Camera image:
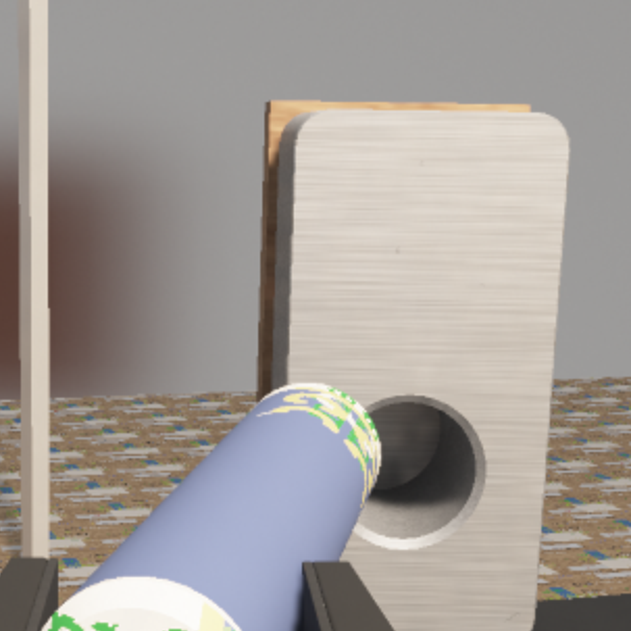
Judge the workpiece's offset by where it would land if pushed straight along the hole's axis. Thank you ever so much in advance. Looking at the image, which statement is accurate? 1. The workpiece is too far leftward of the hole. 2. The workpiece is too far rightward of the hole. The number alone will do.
1
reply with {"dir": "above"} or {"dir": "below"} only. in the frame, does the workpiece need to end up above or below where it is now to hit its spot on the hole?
{"dir": "below"}
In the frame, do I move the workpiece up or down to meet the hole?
down
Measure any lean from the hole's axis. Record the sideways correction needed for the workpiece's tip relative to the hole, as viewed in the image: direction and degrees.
Left, 13°
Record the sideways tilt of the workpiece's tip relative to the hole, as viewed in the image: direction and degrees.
Right, 13°
